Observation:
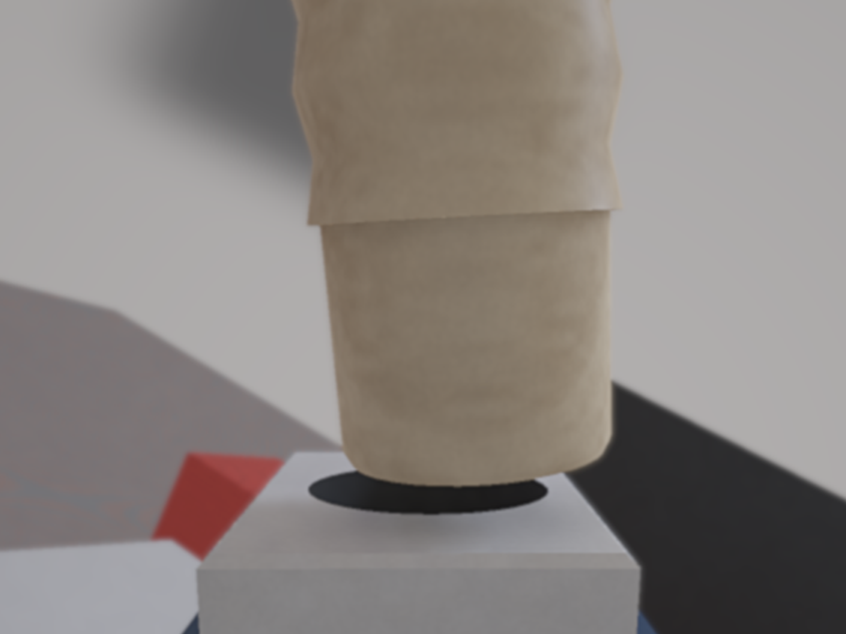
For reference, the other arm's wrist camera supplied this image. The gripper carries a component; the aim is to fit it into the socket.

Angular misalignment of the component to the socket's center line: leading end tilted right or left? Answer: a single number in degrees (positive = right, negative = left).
+4
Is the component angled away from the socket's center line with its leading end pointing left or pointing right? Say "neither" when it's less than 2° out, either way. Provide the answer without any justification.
Right
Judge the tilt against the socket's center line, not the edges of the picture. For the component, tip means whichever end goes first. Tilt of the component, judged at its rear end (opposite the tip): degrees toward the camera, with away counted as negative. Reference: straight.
4°
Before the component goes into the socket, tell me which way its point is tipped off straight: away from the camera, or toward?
Away
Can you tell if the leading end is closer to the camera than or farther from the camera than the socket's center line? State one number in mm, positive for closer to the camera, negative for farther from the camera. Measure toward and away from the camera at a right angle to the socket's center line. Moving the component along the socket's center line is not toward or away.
+14.9
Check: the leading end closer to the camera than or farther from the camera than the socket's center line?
Closer
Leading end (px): (476, 450)
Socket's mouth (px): (429, 487)
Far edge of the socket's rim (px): (431, 465)
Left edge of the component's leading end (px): (351, 457)
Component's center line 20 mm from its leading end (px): (466, 261)
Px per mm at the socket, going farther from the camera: 1.6
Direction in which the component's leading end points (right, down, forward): [0.05, 0.94, 0.32]
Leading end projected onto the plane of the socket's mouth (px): (475, 514)
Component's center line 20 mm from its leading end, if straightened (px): (479, 260)
